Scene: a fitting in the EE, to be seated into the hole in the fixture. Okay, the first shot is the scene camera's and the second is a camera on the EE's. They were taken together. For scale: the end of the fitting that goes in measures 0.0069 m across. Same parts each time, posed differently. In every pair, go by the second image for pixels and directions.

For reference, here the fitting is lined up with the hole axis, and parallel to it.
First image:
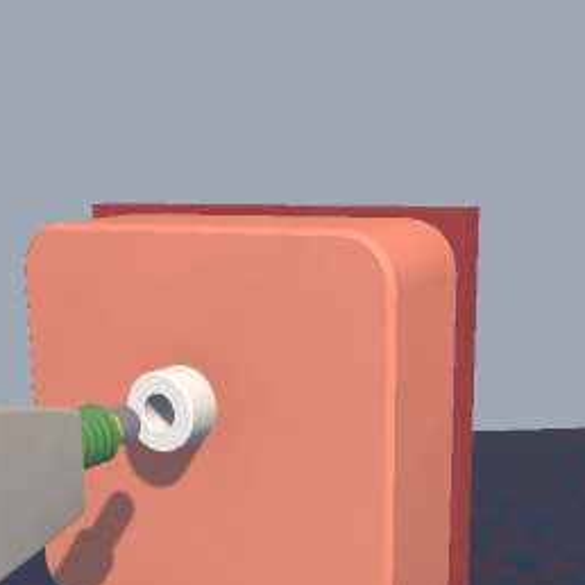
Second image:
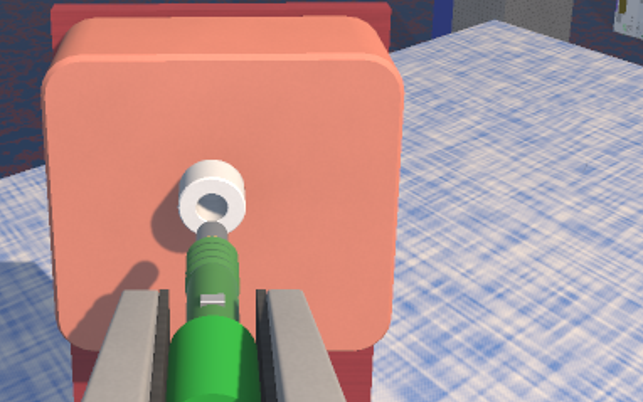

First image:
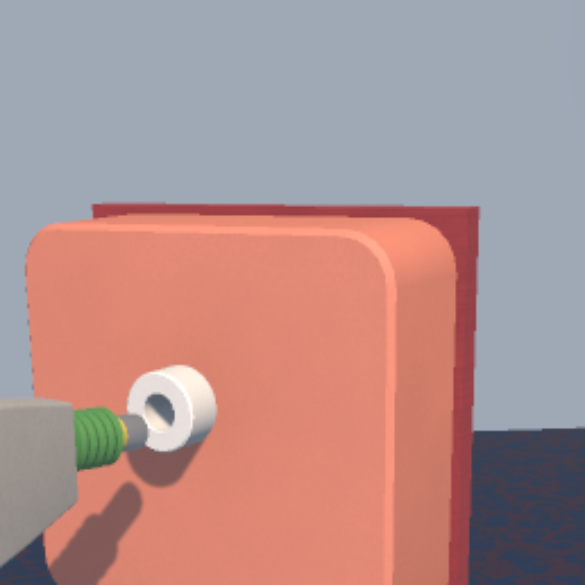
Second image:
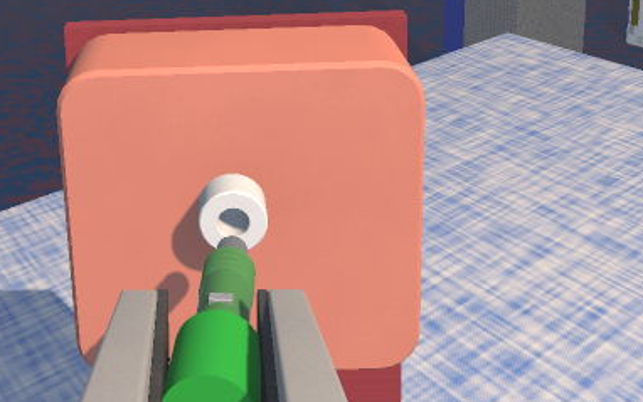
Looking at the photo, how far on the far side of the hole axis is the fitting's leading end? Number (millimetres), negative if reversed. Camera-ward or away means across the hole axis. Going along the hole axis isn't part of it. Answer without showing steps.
2

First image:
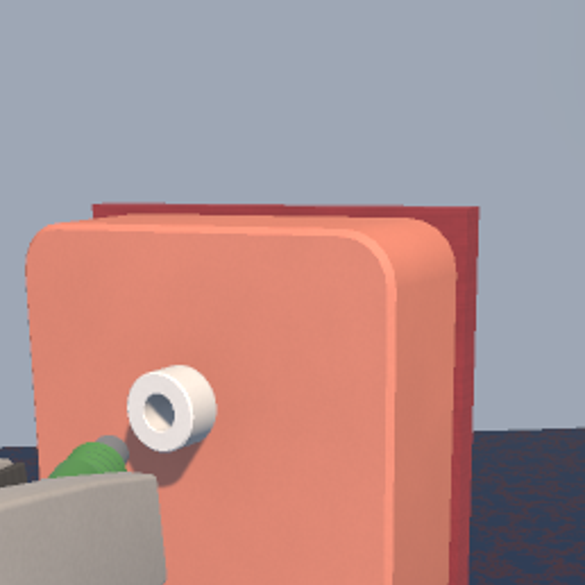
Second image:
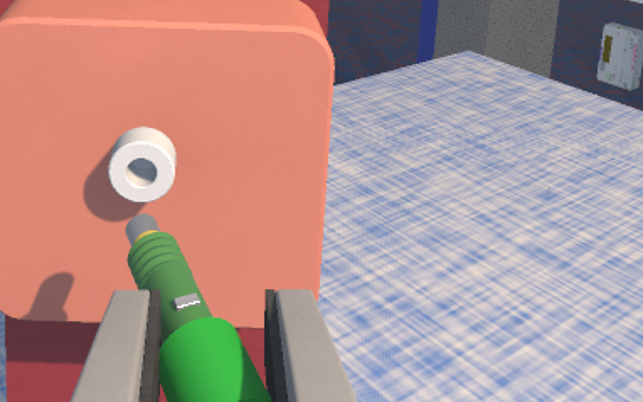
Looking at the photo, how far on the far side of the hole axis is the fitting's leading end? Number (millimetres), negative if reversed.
4

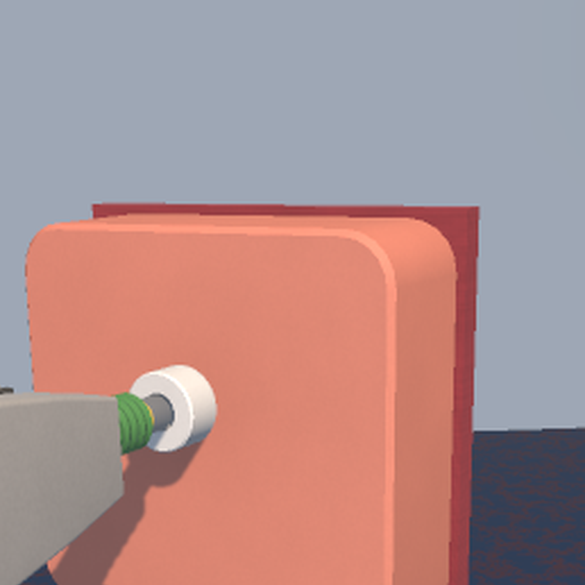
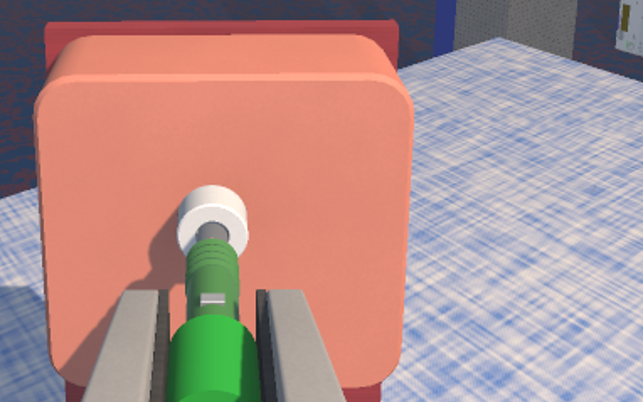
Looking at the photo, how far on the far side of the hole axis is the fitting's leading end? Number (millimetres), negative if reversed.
0

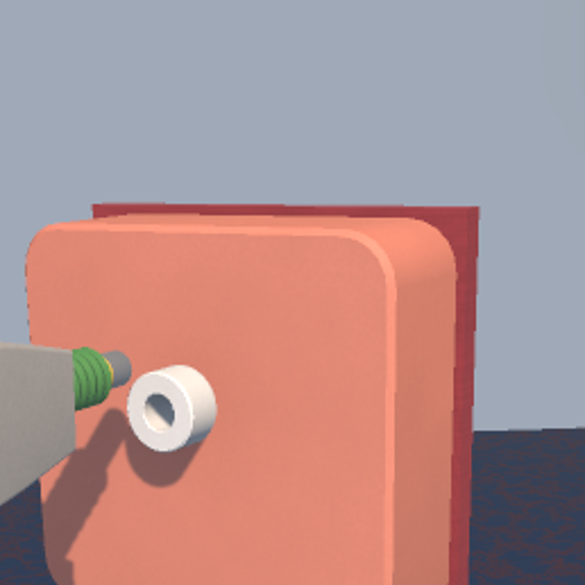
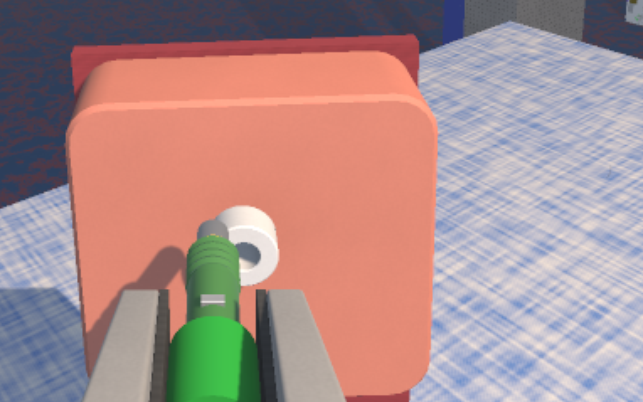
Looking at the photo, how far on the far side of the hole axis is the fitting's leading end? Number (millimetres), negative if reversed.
-9

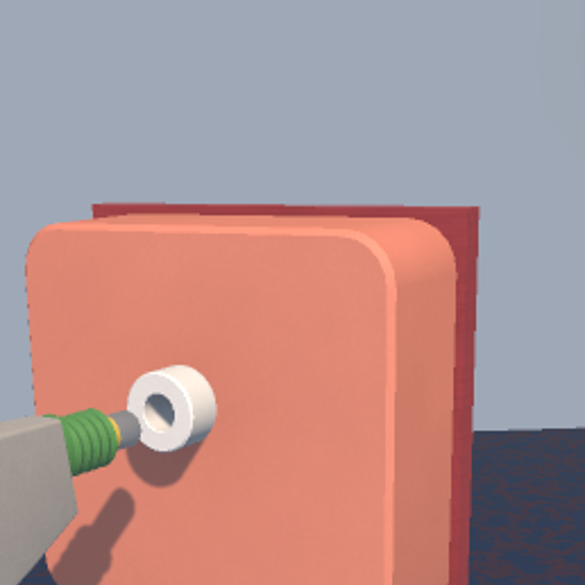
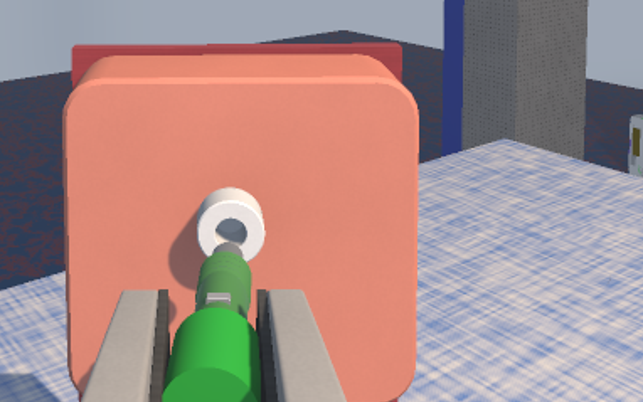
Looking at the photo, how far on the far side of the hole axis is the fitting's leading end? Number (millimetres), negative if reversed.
1
